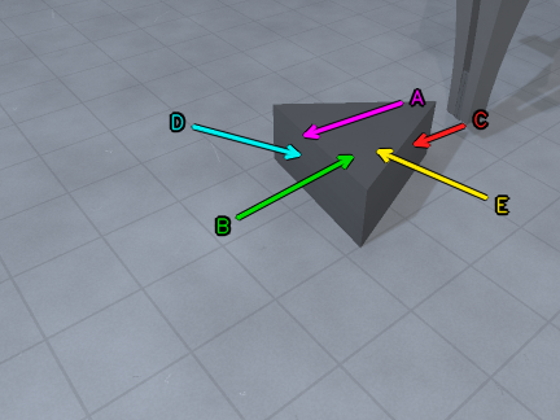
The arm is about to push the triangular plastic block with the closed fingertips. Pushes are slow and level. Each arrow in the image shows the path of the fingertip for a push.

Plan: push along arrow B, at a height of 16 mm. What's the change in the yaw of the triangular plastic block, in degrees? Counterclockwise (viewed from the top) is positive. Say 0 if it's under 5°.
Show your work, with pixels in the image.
The push goes from (238, 217) to (350, 157).
In the image, it goes mostly right.
The center of mass is at (356, 156).
The push's line passes through the center of mass.
Pushing right, through the center of mass, slides it with almost no turn.
Answer: 0
